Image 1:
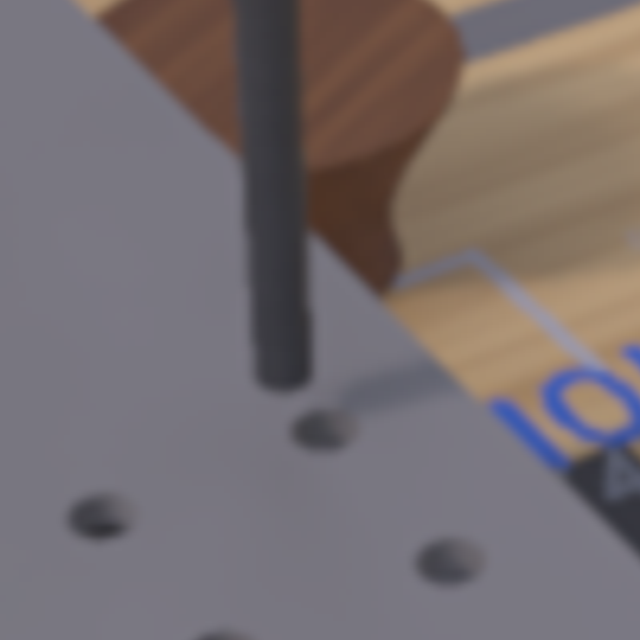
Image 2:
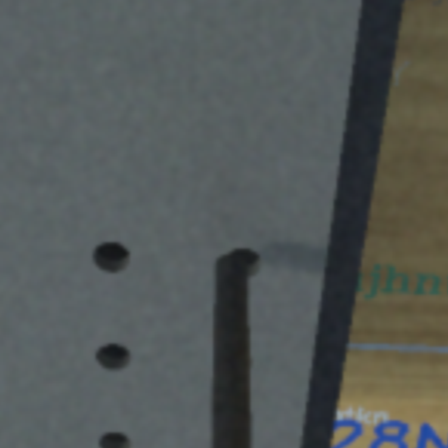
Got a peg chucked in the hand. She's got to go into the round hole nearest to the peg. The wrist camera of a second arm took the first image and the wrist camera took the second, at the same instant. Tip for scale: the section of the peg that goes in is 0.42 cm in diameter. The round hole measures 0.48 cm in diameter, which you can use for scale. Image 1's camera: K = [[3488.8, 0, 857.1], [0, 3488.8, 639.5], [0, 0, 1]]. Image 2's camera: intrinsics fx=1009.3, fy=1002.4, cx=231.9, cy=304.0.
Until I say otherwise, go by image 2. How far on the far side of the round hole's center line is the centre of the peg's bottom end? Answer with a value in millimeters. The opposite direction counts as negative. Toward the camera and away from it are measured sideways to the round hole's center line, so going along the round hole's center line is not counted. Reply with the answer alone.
-2
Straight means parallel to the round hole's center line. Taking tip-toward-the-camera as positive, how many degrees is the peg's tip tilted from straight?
5 degrees
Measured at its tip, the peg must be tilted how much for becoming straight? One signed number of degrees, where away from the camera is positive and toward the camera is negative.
+5°
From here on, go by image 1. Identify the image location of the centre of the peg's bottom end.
[283, 378]
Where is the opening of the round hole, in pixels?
[325, 430]
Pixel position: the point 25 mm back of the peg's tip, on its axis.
[269, 80]
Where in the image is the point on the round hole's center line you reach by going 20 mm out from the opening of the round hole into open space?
[302, 187]
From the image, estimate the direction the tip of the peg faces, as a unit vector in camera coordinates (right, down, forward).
[-0.08, 0.70, 0.71]
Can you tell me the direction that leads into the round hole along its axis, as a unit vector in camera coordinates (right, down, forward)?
[-0.03, 0.75, 0.66]
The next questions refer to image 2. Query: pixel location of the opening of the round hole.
[242, 263]
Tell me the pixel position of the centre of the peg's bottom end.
[231, 263]
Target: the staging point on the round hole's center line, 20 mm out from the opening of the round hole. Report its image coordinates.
[244, 364]
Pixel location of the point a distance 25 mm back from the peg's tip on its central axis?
[231, 413]
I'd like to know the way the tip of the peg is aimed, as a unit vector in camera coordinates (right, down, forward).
[0.00, -0.67, 0.75]
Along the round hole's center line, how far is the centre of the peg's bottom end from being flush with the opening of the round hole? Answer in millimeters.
4 mm
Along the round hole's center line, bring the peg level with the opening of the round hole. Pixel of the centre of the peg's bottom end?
[231, 247]
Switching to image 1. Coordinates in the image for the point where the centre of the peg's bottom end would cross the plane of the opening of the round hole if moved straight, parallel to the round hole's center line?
[288, 420]
